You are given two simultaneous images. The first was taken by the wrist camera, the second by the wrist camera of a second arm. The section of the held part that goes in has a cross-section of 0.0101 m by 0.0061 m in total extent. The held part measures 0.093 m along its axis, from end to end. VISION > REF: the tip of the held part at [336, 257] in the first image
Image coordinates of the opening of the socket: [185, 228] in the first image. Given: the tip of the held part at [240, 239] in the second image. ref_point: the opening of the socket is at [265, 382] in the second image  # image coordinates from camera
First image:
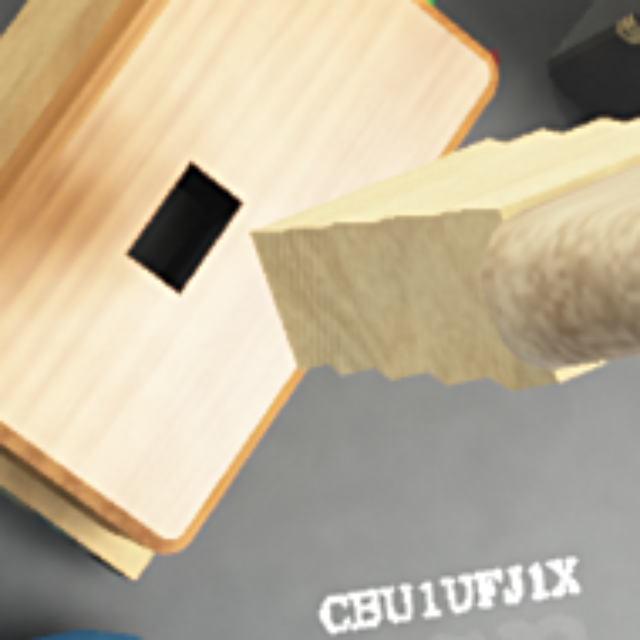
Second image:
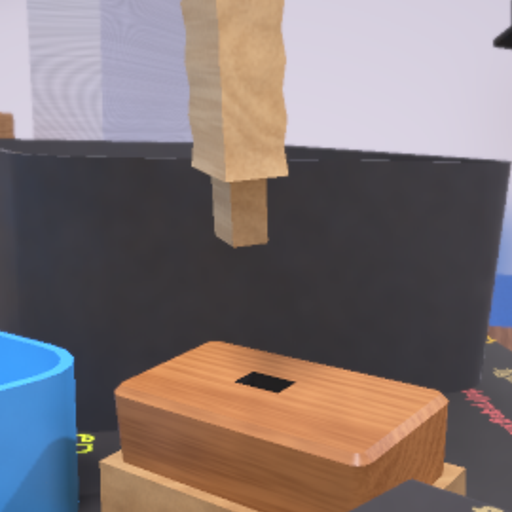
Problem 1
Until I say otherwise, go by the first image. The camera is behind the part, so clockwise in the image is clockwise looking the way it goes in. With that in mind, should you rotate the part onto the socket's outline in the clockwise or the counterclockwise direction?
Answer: Rotate it in the counterclockwise direction.
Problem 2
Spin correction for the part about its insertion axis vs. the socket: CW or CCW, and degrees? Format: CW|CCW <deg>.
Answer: CCW 34
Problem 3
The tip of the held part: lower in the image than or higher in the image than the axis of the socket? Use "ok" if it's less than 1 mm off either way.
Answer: lower
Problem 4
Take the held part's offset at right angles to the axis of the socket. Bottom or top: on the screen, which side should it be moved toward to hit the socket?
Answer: top
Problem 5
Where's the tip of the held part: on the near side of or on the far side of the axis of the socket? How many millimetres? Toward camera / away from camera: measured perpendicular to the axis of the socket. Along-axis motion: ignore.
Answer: far side, 3.1 mm
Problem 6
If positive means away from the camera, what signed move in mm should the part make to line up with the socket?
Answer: -3.1 mm
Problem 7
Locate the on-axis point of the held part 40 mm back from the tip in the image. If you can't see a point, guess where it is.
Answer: [596, 241]
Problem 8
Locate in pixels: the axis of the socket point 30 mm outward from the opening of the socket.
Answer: [303, 213]
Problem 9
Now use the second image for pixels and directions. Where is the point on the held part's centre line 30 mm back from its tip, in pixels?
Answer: [231, 43]
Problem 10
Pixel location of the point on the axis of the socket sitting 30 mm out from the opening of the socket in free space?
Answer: [259, 220]
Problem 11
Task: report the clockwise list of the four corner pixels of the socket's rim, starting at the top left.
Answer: [233, 382], [253, 371], [297, 382], [277, 393]
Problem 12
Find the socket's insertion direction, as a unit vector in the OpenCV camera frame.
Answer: [0.05, 0.89, 0.44]
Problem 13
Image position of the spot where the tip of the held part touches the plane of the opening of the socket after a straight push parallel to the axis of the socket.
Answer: [247, 389]
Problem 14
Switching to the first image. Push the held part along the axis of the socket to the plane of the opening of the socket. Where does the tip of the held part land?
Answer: [222, 264]
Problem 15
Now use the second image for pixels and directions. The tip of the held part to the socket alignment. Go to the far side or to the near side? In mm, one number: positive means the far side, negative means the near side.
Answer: 3.4
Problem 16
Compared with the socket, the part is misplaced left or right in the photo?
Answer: Left
